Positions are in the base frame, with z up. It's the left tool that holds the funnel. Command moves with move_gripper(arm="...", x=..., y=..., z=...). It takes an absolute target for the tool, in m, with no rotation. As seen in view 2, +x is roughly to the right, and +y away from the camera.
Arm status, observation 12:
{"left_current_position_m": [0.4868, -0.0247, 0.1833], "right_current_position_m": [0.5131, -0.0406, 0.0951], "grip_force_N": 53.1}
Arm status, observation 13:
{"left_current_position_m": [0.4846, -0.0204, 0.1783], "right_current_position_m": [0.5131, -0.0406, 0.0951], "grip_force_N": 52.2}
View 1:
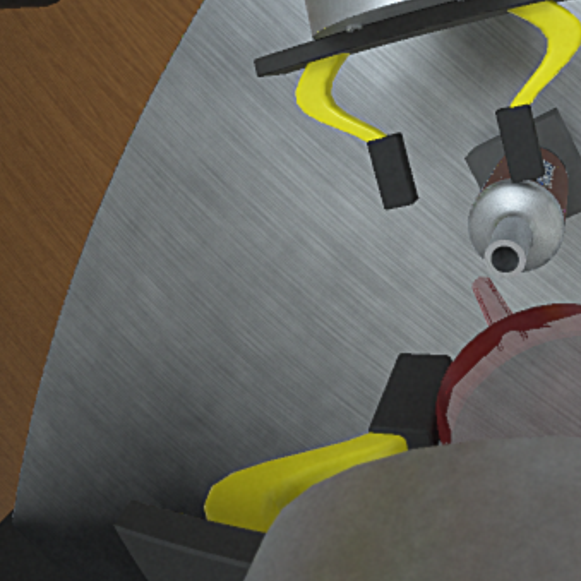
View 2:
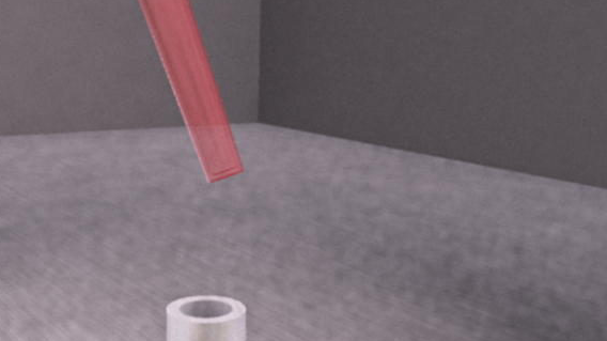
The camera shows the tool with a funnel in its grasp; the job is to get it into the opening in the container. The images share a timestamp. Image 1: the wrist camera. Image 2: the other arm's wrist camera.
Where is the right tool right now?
[0.5131, -0.0406, 0.0951]

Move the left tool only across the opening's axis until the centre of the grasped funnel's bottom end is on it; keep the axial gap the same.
move_gripper(arm="left", x=0.4817, y=-0.0189, z=0.1783)

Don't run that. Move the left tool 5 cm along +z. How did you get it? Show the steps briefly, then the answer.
Now at [0.4846, -0.0204, 0.1783]
Move by [0.0000, 0.0000, 0.0500]
x: 0.4846 + 0.0000 = 0.4846
y: -0.0204 + 0.0000 = -0.0204
z: 0.1783 + 0.0500 = 0.2283
Answer: move_gripper(arm="left", x=0.4846, y=-0.0204, z=0.2283)
